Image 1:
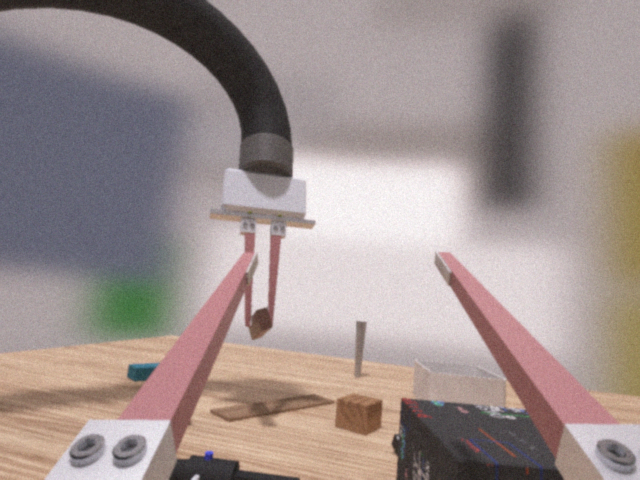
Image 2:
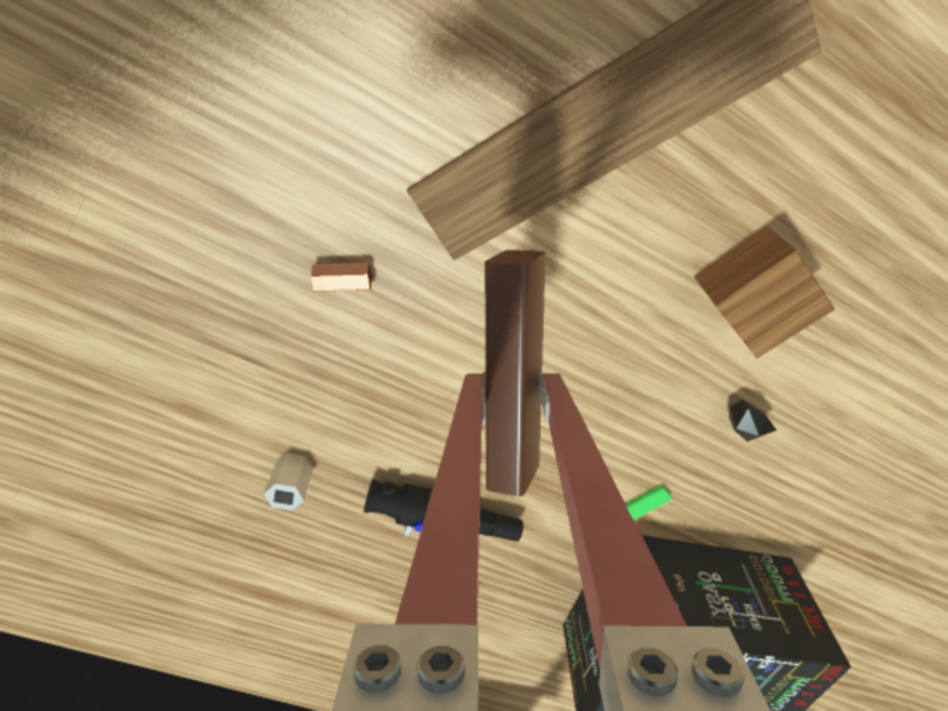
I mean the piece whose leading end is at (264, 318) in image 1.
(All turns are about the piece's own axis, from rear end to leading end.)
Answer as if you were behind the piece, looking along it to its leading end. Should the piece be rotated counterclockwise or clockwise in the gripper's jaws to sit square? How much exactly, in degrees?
19.2° counterclockwise
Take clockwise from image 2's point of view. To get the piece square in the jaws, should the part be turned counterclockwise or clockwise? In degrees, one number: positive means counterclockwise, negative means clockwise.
19.2
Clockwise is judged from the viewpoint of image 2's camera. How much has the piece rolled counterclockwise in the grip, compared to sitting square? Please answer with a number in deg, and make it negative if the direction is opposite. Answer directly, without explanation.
-19.2
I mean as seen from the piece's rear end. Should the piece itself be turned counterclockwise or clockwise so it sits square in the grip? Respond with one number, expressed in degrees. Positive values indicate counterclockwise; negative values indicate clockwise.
19.2
